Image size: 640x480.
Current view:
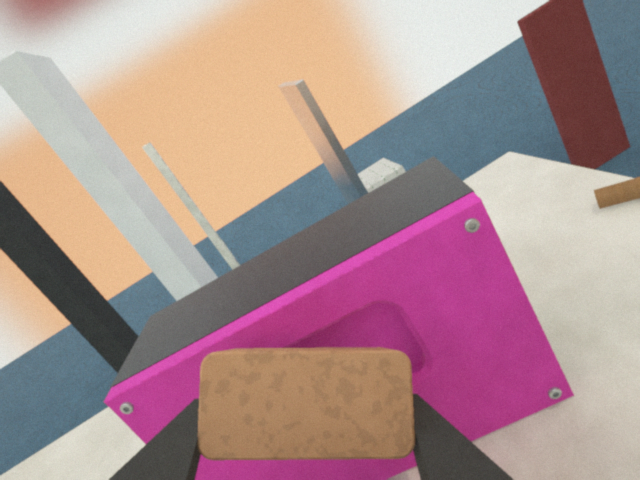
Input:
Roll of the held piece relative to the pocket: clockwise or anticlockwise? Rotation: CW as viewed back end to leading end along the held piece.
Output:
Clockwise
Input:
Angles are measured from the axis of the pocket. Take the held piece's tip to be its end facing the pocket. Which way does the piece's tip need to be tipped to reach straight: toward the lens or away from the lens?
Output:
Toward the lens, by 34°.
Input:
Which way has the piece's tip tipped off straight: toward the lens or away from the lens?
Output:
Away from the lens, by 34°.
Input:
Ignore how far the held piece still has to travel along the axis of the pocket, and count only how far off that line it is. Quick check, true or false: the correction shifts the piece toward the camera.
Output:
False
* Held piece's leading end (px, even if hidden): (308, 390)
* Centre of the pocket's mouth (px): (332, 375)
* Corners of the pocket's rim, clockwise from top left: (230, 380), (390, 298), (434, 370), (282, 443)
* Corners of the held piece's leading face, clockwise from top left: (226, 350), (391, 349), (394, 431), (224, 432)
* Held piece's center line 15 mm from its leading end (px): (307, 396)
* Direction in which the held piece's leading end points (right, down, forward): [0.00, 0.20, 0.98]
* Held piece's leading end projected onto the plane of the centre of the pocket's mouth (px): (308, 368)
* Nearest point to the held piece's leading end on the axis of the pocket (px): (334, 398)
